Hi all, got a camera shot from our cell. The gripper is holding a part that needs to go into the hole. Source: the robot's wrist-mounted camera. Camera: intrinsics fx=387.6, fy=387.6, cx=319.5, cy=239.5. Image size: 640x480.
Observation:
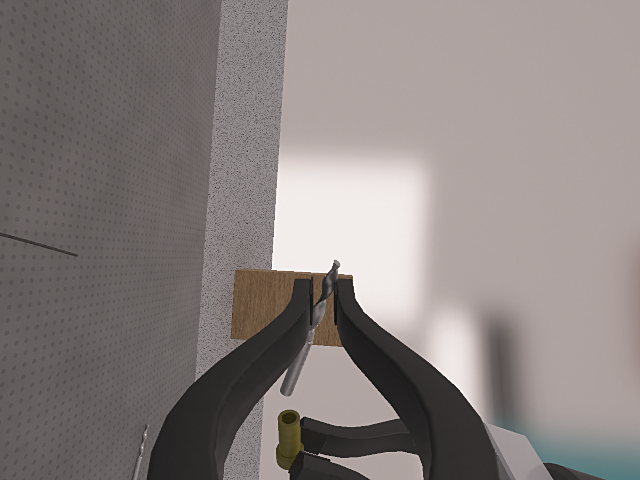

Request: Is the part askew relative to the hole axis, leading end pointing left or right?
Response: Left
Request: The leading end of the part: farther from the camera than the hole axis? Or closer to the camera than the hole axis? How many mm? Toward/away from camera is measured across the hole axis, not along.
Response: Farther, 3.9 mm
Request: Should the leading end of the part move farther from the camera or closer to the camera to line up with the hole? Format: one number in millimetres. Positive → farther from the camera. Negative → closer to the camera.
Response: -3.9
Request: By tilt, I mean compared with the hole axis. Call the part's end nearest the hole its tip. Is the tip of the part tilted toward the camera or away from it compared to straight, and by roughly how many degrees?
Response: Away from the camera, 2°
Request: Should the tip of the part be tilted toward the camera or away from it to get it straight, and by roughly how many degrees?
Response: Toward the camera, 2°
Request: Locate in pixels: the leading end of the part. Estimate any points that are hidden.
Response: (285, 392)
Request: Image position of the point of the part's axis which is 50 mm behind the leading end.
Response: (324, 295)
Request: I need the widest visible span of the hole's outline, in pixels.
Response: 15 px
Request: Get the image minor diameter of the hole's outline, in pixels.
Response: 11 px
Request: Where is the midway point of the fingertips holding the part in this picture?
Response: (323, 291)
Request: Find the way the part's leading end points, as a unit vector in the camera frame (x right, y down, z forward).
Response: [-0.33, 0.89, 0.32]
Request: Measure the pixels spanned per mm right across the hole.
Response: 2.3
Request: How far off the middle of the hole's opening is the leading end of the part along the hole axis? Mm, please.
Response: 10.3 mm
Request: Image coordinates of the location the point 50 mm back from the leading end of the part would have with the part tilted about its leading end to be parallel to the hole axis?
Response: (281, 288)
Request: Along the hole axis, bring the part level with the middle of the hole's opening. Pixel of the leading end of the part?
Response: (286, 411)
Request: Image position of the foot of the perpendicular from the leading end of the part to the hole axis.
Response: (288, 398)
